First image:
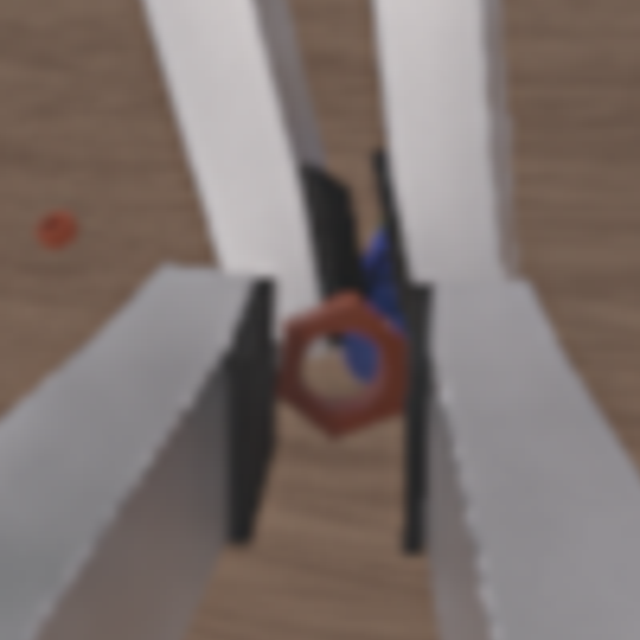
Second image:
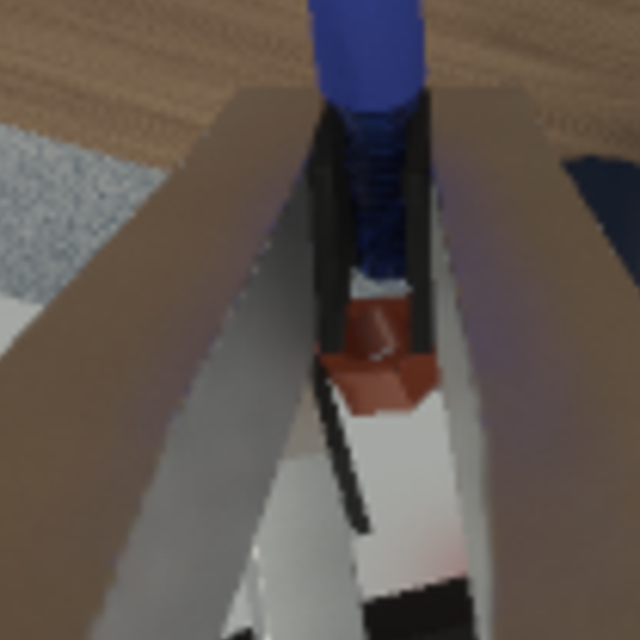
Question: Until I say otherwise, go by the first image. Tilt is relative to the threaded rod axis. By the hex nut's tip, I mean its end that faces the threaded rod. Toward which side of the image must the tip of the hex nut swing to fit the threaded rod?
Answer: Right

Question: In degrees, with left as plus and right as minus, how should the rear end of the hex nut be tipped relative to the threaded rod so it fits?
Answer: +8.7°

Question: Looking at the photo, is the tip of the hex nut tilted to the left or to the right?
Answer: To the left.

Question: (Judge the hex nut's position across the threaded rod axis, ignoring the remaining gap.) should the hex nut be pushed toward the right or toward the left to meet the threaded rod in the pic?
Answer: toward the right

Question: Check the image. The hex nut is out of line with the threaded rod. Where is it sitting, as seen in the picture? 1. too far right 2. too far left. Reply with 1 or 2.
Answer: 2

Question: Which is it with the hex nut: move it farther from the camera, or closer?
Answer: Move it farther from the camera, 1.6 mm.

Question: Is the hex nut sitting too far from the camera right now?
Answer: No

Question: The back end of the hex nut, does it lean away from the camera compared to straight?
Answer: No
